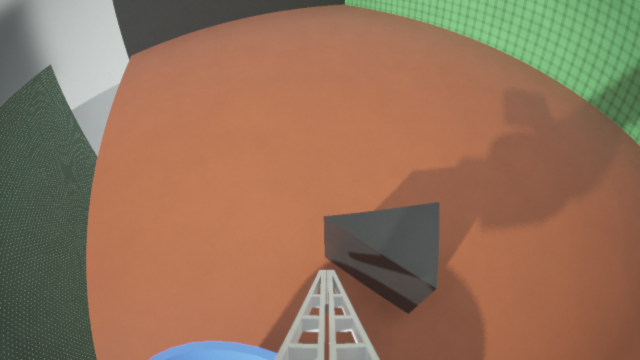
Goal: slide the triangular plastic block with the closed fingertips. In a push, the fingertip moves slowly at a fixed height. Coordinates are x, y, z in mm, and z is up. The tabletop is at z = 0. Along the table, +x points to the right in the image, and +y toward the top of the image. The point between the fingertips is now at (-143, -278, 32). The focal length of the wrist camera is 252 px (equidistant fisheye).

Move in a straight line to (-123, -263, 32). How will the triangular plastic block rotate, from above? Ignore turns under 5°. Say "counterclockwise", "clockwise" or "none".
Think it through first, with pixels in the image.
The push goes from (326, 274) to (367, 243).
In the image, it goes mostly right.
The center of mass is at (391, 254). Projected to the push's height, it's at (396, 244).
The push's line passes above the center of mass.
Pushing right, above the center of mass, turns it clockwise.
Answer: clockwise

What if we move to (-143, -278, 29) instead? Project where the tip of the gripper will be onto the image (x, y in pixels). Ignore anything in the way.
(326, 276)

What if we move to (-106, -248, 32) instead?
(394, 216)

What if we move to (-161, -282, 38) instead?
(284, 276)
